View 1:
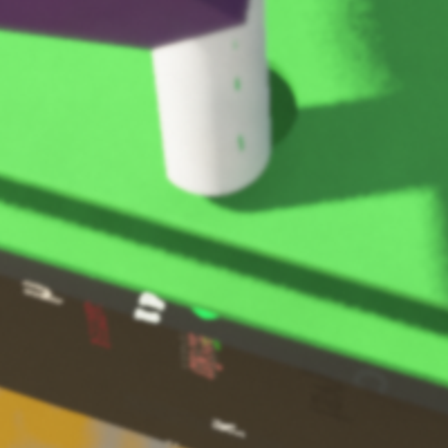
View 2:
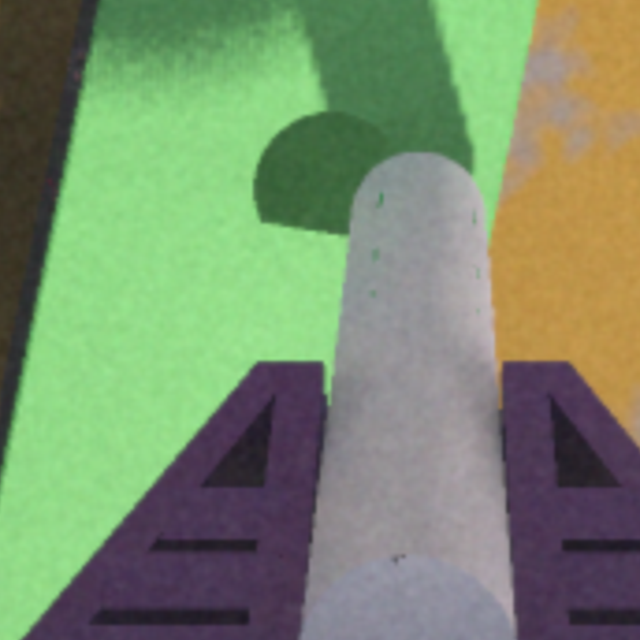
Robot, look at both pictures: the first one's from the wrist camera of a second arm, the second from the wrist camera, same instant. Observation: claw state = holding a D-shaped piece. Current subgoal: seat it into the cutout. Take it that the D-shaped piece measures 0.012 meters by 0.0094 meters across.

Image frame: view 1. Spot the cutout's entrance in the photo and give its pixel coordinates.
(237, 102)

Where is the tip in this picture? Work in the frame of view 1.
(213, 147)

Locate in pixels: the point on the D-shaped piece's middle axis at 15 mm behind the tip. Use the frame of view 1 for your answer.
(206, 56)

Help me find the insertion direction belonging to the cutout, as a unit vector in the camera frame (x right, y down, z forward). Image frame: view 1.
[0.00, 0.64, 0.77]

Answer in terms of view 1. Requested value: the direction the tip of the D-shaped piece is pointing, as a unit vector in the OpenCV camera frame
[0.04, 0.72, 0.69]

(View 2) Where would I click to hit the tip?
(418, 217)

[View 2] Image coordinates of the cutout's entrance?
(328, 186)

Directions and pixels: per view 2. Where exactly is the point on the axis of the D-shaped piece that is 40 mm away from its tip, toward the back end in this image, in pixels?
(411, 518)

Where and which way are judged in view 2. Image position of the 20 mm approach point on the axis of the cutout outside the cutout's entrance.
(337, 286)

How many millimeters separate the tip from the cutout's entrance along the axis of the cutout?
3.6 mm

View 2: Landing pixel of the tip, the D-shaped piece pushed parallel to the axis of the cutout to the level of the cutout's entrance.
(414, 200)

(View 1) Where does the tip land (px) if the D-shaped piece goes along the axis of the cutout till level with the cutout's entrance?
(214, 164)

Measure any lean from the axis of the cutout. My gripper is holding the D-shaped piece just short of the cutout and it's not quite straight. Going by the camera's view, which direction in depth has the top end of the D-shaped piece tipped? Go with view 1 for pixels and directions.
Away from the camera

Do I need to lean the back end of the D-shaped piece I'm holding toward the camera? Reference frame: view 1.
Yes.

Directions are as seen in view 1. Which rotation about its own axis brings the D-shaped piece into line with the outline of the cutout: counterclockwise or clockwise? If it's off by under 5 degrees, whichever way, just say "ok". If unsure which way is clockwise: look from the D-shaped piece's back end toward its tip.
ok

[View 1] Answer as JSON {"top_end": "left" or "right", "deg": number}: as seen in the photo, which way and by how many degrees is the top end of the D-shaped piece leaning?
{"top_end": "left", "deg": 2}

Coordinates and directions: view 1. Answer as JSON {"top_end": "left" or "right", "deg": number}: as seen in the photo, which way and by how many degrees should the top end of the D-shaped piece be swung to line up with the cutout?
{"top_end": "right", "deg": 2}

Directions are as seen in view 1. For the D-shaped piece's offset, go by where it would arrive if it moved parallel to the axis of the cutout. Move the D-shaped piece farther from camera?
Yes

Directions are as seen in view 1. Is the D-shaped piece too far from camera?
No

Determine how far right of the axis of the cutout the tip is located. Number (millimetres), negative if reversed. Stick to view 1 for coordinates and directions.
-2.6

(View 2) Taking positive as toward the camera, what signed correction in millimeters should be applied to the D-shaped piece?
+2.9 mm
